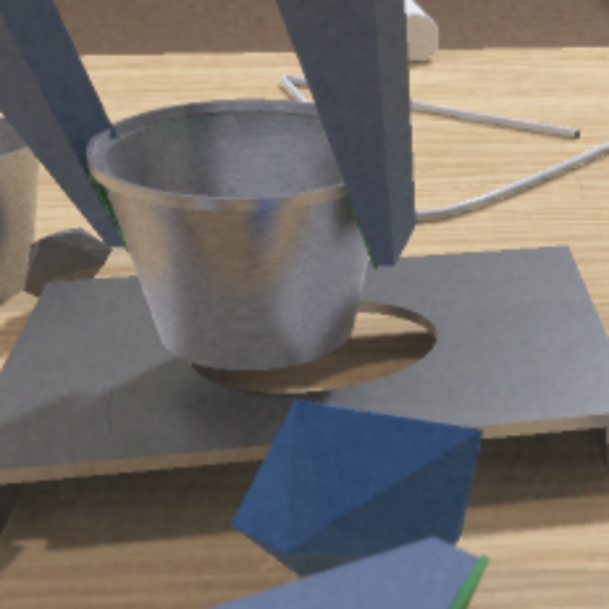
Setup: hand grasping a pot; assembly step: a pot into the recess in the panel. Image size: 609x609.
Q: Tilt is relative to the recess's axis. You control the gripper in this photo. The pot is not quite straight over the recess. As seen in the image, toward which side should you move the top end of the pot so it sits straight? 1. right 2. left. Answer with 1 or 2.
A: 2

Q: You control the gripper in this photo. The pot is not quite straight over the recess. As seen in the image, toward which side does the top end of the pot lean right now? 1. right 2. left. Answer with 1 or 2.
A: 1

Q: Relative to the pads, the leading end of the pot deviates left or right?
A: Left

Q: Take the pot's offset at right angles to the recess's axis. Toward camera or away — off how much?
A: 5.6 mm toward the camera.

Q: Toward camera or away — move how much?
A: 5.6 mm away from the camera.

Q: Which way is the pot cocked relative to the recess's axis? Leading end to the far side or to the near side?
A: Far side

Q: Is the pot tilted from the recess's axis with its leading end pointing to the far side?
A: Yes
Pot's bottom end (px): [258, 327]
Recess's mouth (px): [315, 343]
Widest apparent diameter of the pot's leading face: 194 px
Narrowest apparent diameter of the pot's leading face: 81 px
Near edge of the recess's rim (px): [322, 390]
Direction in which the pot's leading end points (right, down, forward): [-0.07, 0.89, 0.46]
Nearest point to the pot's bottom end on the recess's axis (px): [311, 311]
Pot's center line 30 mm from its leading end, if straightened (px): [238, 167]
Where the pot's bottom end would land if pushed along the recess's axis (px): [262, 360]
